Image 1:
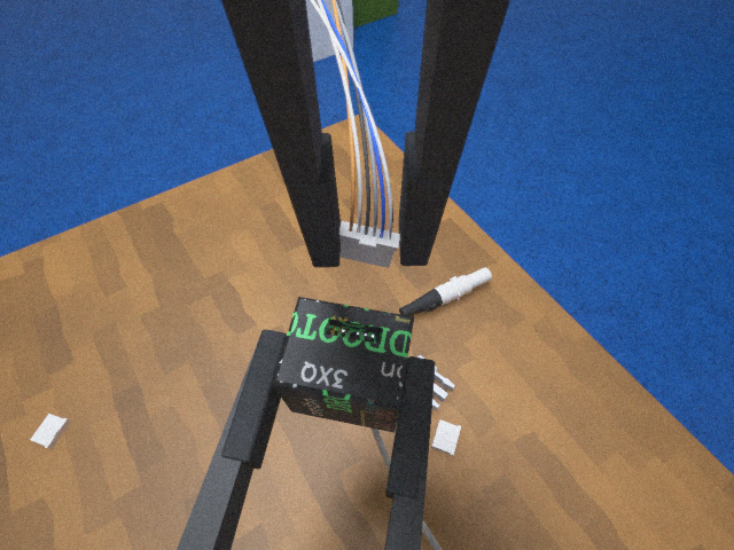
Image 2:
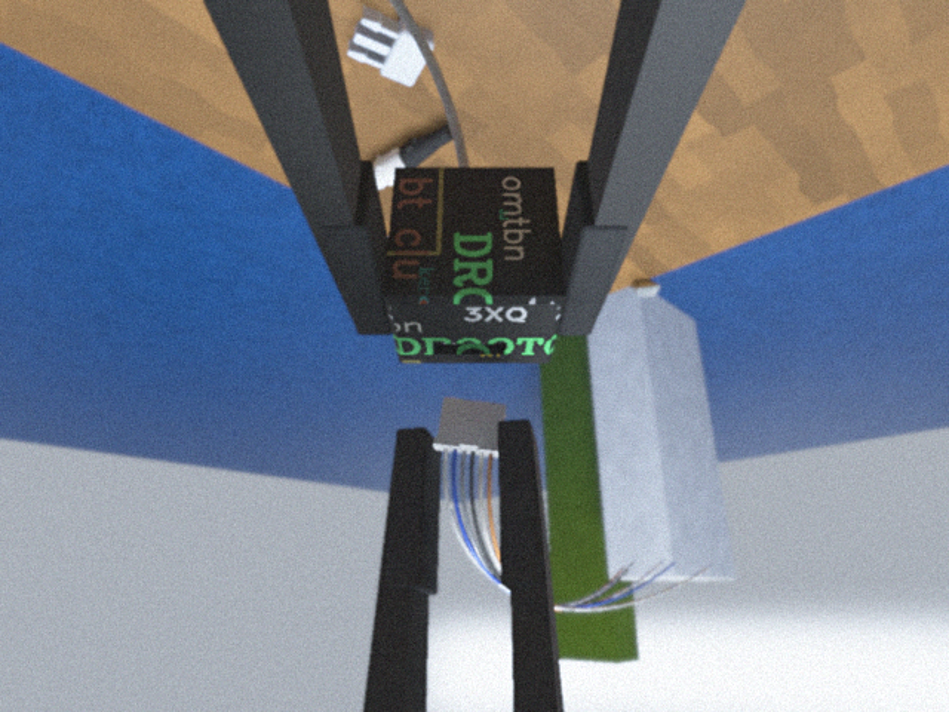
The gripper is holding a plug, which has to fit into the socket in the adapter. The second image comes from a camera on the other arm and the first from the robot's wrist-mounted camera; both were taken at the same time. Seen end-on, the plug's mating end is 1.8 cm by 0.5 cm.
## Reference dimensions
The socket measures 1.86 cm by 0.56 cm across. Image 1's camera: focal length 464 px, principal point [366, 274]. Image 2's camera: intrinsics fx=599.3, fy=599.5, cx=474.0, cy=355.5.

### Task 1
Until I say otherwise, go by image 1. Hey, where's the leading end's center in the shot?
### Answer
[364, 256]

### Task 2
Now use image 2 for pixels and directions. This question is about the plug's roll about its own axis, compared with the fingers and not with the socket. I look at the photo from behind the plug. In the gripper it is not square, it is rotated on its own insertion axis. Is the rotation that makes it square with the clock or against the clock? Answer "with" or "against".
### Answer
against

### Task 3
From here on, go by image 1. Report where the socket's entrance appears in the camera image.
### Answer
[354, 331]

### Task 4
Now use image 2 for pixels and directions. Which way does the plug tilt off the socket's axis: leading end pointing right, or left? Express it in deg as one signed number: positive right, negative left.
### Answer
+7

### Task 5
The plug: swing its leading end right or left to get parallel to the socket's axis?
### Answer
Left

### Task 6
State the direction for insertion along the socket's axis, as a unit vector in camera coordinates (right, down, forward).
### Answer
[0.00, -0.88, 0.47]

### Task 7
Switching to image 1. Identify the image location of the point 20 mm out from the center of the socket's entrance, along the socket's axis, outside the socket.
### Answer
[351, 305]

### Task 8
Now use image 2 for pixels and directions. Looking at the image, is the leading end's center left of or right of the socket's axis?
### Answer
Right

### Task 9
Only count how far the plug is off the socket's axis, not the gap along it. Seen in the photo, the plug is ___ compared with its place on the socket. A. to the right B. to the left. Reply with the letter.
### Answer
A

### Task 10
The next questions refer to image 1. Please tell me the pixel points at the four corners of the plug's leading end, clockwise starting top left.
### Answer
[340, 245], [391, 256], [388, 268], [337, 257]

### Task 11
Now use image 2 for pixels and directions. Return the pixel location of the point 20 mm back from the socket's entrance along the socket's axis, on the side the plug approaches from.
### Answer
[468, 423]

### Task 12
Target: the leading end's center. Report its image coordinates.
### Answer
[475, 403]

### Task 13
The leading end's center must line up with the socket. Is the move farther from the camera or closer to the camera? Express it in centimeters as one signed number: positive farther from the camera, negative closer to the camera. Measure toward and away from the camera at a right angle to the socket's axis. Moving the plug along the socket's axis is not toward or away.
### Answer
-2.63

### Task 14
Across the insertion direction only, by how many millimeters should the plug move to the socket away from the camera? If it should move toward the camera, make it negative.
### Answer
-26.3 mm

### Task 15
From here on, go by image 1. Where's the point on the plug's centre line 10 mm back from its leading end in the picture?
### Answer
[368, 241]

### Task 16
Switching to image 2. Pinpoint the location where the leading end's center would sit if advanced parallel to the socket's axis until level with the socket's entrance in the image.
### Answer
[475, 392]

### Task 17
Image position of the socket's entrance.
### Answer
[468, 348]

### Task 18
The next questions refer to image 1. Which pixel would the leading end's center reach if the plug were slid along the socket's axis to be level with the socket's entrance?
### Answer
[364, 262]
